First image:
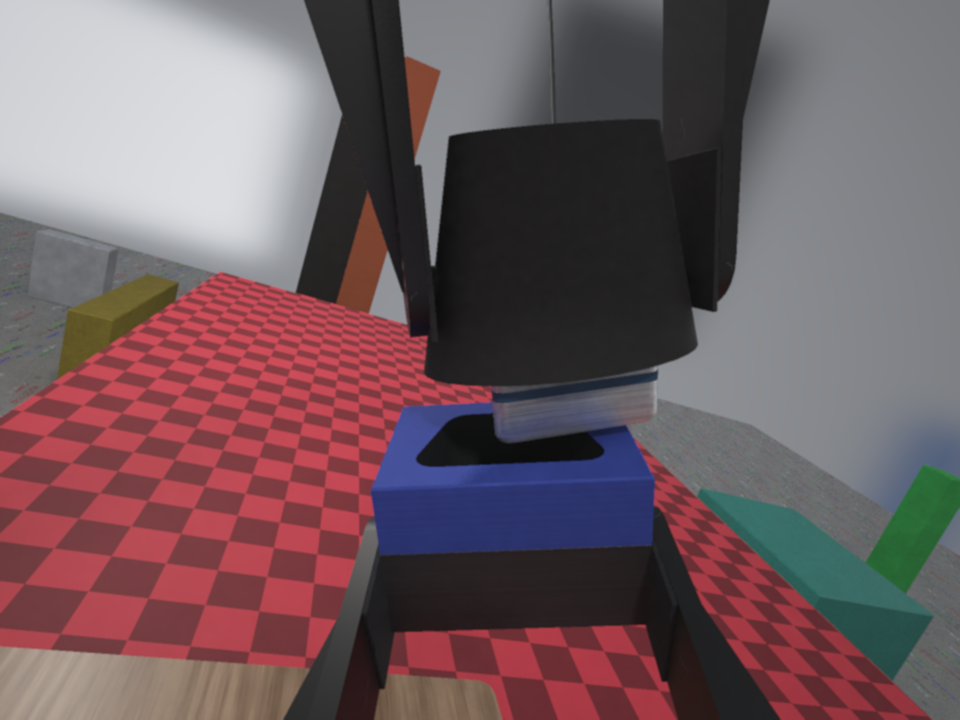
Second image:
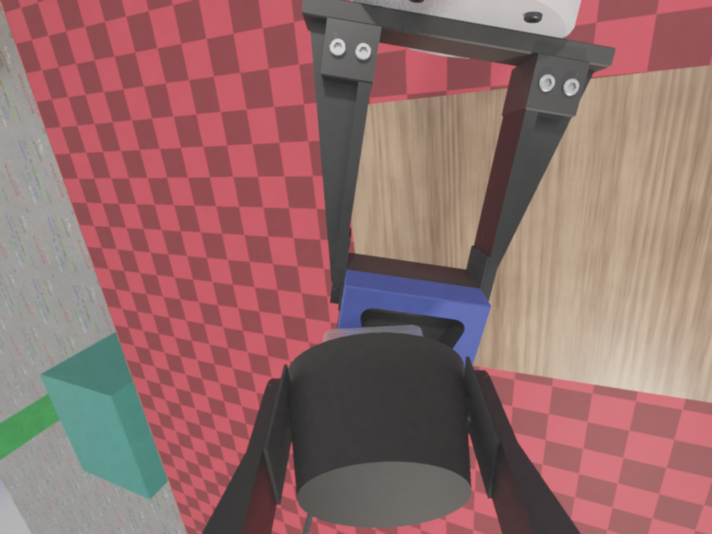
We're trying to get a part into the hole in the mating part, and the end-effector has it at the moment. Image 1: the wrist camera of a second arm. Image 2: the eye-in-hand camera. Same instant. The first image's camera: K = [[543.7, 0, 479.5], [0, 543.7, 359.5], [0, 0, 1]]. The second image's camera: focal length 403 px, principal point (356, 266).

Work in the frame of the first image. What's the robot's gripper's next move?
Twist the part 12° clockwise, as seen from its rear end. Move the part 0.0117 m left and 0.0038 m towards the camera. Then guide it straight in.
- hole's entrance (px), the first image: (508, 435)
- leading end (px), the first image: (564, 413)
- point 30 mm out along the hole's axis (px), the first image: (500, 291)
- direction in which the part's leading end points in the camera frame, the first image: [0.08, 0.95, 0.31]
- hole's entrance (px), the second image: (408, 342)
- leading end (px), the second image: (373, 349)
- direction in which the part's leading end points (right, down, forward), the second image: [0.00, -0.39, 0.92]
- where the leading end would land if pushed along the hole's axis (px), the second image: (373, 345)
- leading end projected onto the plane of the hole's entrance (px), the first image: (564, 426)
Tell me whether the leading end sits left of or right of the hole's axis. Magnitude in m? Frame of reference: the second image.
0.0122 m left
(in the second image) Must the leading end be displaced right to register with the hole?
yes
